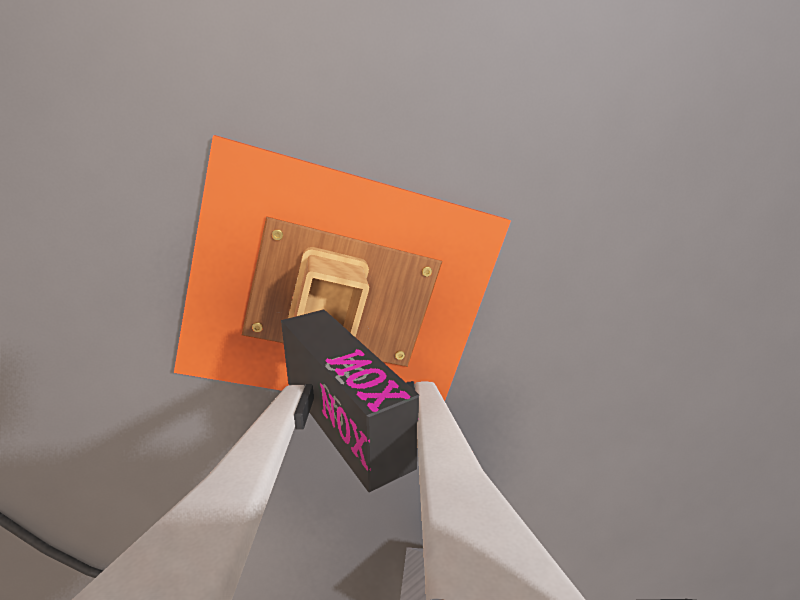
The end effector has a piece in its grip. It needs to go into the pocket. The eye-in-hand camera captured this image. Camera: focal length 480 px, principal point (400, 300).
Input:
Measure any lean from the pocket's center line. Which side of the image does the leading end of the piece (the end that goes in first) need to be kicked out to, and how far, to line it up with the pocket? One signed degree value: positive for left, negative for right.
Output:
-24°
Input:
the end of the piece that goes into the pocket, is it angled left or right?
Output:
left
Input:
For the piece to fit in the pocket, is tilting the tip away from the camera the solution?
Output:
Yes
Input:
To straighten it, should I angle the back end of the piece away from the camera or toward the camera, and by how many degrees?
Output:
Toward the camera, 3 degrees
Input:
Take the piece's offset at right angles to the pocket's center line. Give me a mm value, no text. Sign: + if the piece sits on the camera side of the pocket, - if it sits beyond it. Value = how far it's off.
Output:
-6.9
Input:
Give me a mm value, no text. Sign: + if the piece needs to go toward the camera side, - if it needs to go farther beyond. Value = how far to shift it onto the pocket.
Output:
6.9
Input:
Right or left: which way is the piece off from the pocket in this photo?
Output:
It's off to the left.
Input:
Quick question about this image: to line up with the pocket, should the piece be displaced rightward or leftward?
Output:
It should be displaced rightward.
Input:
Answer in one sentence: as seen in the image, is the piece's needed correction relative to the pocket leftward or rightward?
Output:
Its needed correction is rightward.
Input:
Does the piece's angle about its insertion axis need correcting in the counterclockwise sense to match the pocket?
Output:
No.
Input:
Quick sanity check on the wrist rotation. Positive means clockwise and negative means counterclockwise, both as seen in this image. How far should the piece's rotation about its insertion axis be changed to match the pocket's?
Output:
18°
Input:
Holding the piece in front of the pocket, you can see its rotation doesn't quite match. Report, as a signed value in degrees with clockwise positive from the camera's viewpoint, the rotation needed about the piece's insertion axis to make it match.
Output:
+18 degrees
